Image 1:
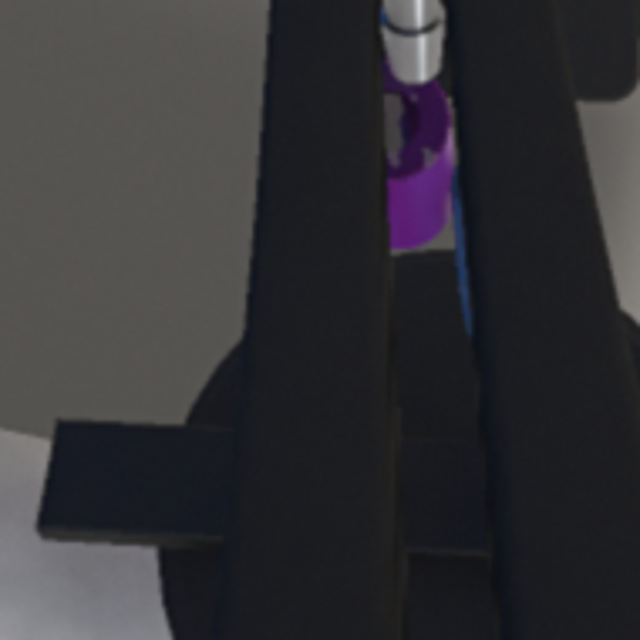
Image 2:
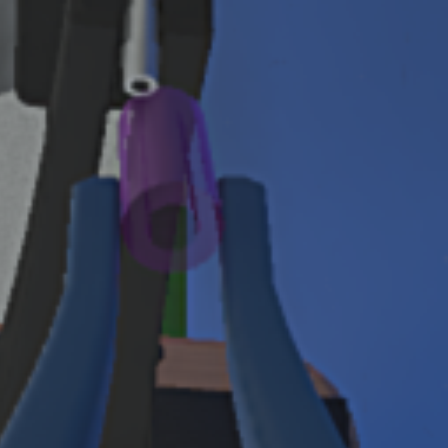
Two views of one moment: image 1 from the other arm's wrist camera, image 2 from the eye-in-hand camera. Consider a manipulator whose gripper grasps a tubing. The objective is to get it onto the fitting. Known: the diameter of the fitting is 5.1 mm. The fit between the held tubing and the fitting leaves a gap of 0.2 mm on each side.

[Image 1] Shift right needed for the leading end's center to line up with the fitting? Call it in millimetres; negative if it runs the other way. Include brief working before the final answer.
Leading end at x=387, y=120, fitting at x=415, y=65
Gap along the axis ≈ 6.8 mm
Pushed straight on, it lands at x=382, y=61
Its miss has a component of 31.9 px left
Scale that way ≈ 12.22 px/mm
Offset = 31.9 / 12.22 = 2.6 mm
Answer: 2.6
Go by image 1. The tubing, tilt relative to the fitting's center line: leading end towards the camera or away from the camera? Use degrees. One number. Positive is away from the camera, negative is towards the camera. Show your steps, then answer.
Leading end at x=387, y=120
20 mm back along its center line: x=397, y=178
If it were straight, that would be at x=398, y=275
The difference has a component of 79.1 px away from the camera
At about 8.25 px/mm, that's 79.1 / 8.25 = 9.6 mm
Its tail end leans asin(9.6 / 20) = 29° that way, so its leading end points towards the camera
Answer: -29
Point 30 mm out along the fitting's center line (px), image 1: x=429, y=302
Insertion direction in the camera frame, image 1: [-0.04, -0.79, -0.61]
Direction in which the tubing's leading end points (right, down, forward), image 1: [-0.04, -0.40, -0.92]
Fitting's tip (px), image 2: x=140, y=85
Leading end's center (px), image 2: x=161, y=127
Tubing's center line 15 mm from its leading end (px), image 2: x=167, y=179
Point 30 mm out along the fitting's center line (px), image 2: x=137, y=291
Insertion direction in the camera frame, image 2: [0.01, -0.78, 0.62]
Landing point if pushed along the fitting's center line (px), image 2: x=162, y=83
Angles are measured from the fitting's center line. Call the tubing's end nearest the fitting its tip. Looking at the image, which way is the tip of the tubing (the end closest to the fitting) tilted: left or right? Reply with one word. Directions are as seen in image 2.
left
